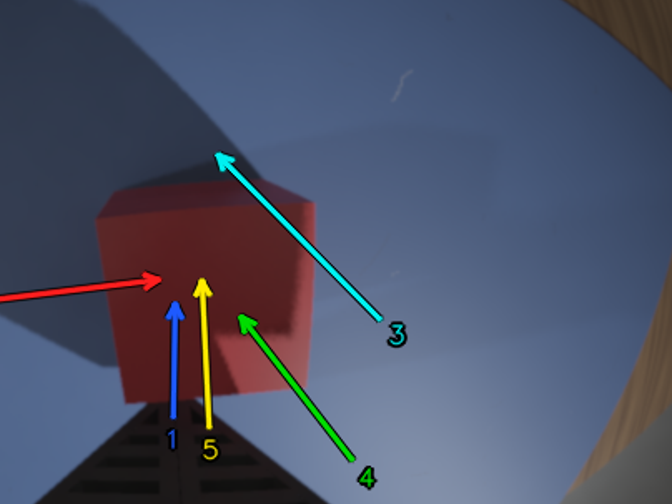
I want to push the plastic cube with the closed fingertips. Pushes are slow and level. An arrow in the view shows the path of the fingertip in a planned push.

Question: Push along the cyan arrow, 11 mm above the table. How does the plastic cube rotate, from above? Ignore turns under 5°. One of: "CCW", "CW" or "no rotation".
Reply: CCW
